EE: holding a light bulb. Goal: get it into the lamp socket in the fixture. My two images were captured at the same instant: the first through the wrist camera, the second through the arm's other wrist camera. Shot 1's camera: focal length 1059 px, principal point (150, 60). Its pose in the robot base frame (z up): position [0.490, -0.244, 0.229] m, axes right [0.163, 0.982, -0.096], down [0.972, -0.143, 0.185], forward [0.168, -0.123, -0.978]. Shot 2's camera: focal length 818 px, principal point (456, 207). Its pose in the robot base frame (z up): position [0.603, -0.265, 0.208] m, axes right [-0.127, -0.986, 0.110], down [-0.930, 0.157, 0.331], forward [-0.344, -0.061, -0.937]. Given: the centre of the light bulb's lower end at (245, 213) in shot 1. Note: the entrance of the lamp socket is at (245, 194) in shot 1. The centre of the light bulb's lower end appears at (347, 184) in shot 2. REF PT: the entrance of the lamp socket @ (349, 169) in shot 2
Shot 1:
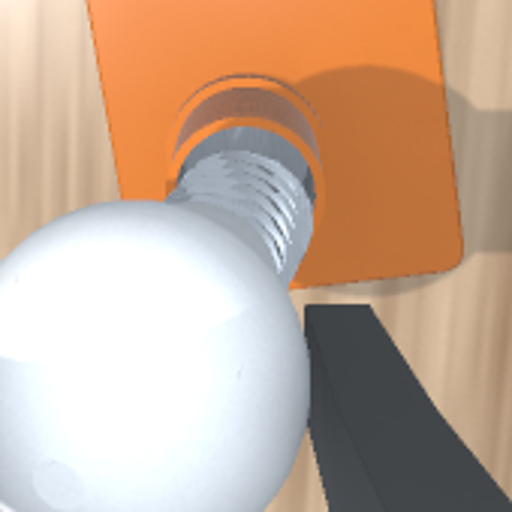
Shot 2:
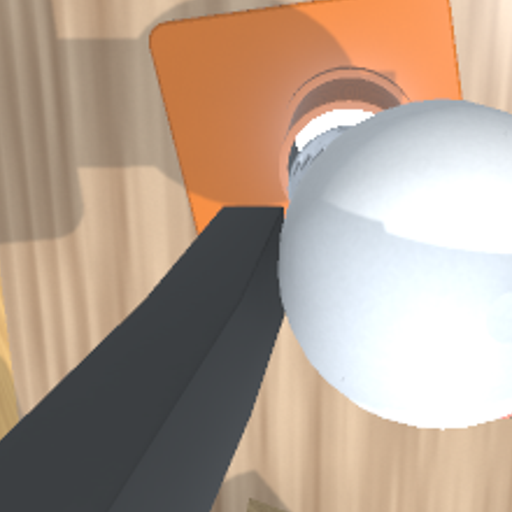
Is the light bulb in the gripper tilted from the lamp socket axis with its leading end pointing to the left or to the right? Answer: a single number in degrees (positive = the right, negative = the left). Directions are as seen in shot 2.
-14.9
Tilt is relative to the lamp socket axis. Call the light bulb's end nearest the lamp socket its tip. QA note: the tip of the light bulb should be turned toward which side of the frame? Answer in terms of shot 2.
Right
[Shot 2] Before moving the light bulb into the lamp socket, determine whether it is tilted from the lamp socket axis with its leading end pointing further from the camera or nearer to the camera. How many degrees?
Further, 6.3°
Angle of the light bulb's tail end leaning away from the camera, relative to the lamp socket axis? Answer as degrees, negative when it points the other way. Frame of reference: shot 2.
-6.3
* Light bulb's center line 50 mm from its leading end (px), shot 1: (147, 356)
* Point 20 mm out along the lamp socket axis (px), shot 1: (244, 230)
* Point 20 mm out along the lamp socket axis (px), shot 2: (348, 198)
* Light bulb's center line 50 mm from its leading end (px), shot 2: (430, 251)
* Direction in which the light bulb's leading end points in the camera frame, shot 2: [-0.37, -0.23, 0.90]
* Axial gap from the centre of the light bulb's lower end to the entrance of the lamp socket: 11.1 mm
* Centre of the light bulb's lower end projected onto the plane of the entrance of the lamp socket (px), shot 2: (348, 168)
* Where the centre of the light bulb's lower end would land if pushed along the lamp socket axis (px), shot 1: (246, 194)
